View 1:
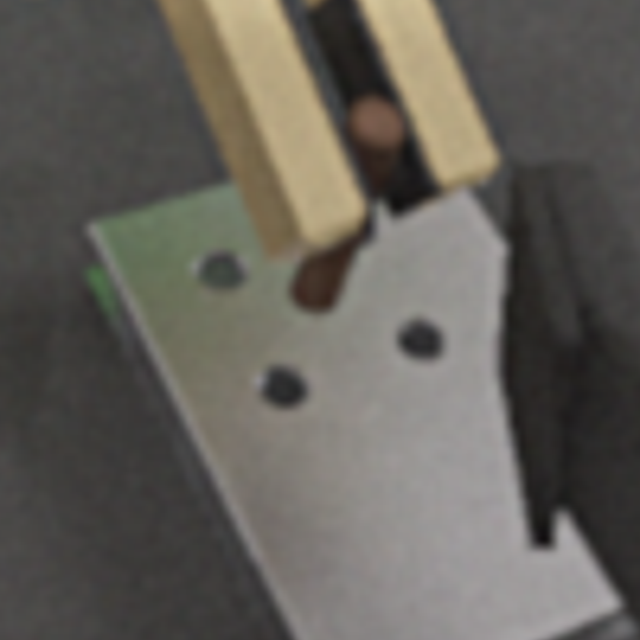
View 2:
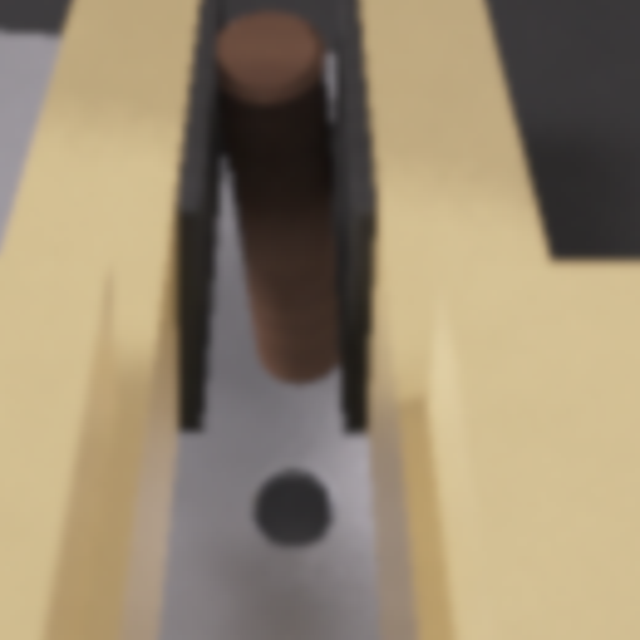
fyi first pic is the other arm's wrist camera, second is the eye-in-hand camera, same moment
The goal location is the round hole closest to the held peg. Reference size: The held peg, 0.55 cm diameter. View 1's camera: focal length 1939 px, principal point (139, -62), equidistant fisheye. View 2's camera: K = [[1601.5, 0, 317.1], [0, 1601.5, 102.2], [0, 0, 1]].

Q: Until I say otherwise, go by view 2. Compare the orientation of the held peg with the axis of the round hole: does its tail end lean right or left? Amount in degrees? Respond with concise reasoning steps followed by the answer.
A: Lower end at (301, 348)
20 mm back along its center line: (279, 158)
If it were straight, that would be at (305, 181)
The difference has a component of 25.8 px left
At about 19.63 px/mm, that's 25.8 / 19.63 = 1.3 mm
Its tail end leans asin(1.3 / 20) = 4° that way, so its lower end points right
Answer: left, 4 degrees

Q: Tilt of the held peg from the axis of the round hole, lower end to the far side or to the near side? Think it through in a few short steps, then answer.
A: Lower end at (301, 348)
20 mm back along its center line: (279, 158)
If it were straight, that would be at (305, 181)
The difference has a component of 23.5 px to the far side
At about 16.82 px/mm, that's 23.5 / 16.82 = 1.4 mm
Its tail end leans asin(1.4 / 20) = 4° that way, so its lower end points to the near side
Answer: near side

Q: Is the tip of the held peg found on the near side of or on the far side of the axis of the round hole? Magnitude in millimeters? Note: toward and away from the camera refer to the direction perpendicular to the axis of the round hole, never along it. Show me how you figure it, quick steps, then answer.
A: View 2: lower end at (301, 348), round hole at (293, 506)
View 1: lower end at (314, 295), round hole at (284, 386)
Let g be the gap along the axis, d the offset away from view 2's camera, and s the offset to the right in view 2
s ≈ 0.4 mm
In view 2 it looks 9.3 mm out along the axis: 0.33 g + 0.94 d = 9.3
In view 1 it looks 9.7 mm out along the axis: 0.56 g - 0.66 d - 0.5 s = 9.7
Solving: g = 20.8 mm, d = 2.6 mm
Answer: far side, 2.6 mm
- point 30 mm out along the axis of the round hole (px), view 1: (315, 219)
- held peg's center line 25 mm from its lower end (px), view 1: (368, 145)
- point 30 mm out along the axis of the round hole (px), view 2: (295, 320)
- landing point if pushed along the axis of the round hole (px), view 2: (299, 470)
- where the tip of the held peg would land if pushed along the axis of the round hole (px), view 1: (292, 405)
